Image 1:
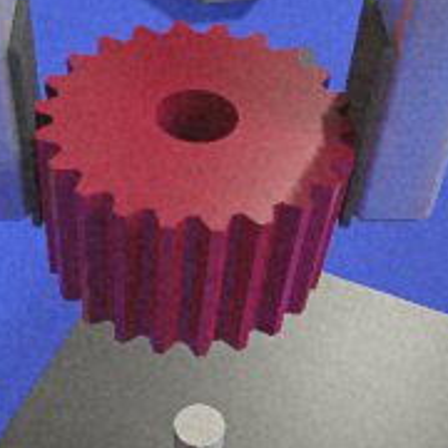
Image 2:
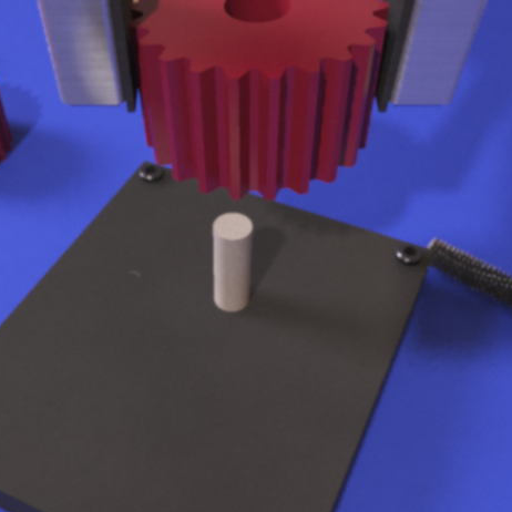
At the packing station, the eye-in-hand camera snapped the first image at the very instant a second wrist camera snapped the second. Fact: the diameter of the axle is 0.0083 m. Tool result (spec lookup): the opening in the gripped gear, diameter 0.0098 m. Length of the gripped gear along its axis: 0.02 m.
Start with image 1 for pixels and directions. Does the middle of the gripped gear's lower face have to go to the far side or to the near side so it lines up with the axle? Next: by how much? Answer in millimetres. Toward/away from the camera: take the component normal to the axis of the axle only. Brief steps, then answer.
Image 1: bottom at (184, 249), axle at (199, 425)
Image 2: bottom at (256, 125), axle at (232, 226)
Let g be the gap along the axis, d the offset away from image 1's camera, and s the offset to the right in image 1
s ≈ -4.2 mm
In image 1 it looks 23.8 mm out along the axis: 0.56 g + 0.83 d + 0.02 s = 23.8
In image 2 it looks 16.9 mm out along the axis: 0.73 g - 0.68 d + 0.04 s = 16.9
Solving: g = 30.8 mm, d = 8.0 mm
So: 8.0 mm to the near side
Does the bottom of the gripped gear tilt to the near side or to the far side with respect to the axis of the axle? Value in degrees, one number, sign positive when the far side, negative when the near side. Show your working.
If it were straight, the gripped gear would be seen about 45° from end-on
It's seen about 47° from end-on
Its top leans 47 - 45 = 2° to the far side, so its bottom points to the near side
So: -2
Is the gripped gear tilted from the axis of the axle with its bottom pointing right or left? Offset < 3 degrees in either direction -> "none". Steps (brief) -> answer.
Bottom at (184, 249)
20 mm back along its center line: (196, 119)
If it were straight, that would be at (191, 121)
The difference has a component of 5.1 px right
At about 8.61 px/mm, that's 5.1 / 8.61 = 0.6 mm
Its top leans asin(0.6 / 20) = 2° that way, so its bottom points left
So: none
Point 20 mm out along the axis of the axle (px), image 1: (207, 348)
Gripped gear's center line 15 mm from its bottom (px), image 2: (256, 41)
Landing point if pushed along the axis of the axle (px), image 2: (250, 254)
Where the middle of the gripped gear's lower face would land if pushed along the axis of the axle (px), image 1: (177, 383)
